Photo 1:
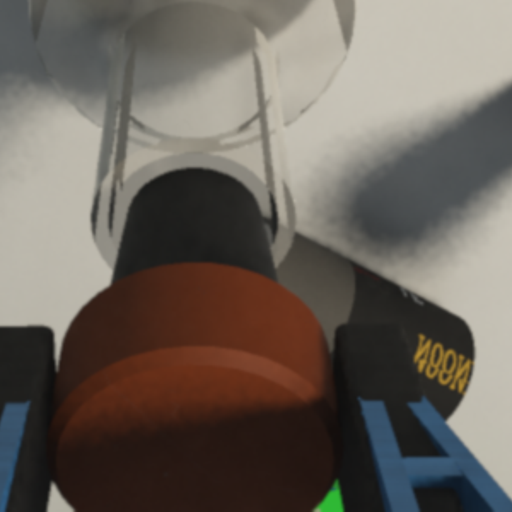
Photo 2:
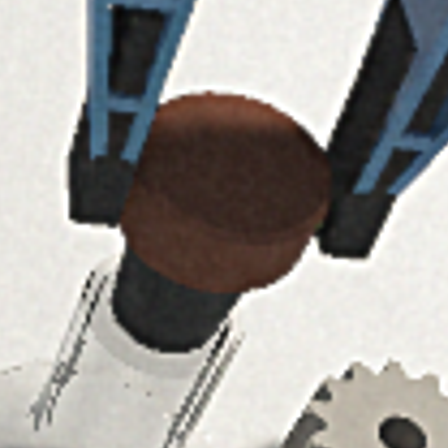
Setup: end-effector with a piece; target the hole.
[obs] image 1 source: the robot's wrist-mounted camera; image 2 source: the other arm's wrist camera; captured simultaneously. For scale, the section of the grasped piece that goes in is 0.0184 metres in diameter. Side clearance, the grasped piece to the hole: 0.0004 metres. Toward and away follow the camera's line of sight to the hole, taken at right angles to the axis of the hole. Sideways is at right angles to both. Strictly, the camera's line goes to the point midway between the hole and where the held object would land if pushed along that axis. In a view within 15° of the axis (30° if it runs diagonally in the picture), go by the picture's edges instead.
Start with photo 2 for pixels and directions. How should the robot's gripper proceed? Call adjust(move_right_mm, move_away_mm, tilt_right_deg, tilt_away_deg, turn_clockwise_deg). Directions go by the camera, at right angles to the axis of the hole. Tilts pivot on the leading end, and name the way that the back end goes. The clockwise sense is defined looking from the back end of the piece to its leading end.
adjust(0.0, -0.2, 0, 0, 0)

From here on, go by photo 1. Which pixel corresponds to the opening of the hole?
(193, 223)

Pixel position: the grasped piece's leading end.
(194, 223)

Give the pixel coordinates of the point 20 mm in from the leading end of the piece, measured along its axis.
(194, 355)

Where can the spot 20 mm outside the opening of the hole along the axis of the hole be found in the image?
(193, 354)

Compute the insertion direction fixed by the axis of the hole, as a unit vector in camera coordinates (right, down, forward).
[-0.01, -0.46, 0.89]

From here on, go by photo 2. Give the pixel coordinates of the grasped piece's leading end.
(164, 309)

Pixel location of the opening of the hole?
(163, 310)

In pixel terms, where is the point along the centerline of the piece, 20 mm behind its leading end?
(205, 222)

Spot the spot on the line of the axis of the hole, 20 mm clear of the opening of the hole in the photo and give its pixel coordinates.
(204, 224)

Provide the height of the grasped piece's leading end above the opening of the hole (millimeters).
0.2

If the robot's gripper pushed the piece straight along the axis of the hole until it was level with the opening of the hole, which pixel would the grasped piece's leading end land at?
(163, 310)

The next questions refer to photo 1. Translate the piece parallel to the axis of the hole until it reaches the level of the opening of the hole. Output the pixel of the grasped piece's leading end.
(194, 222)
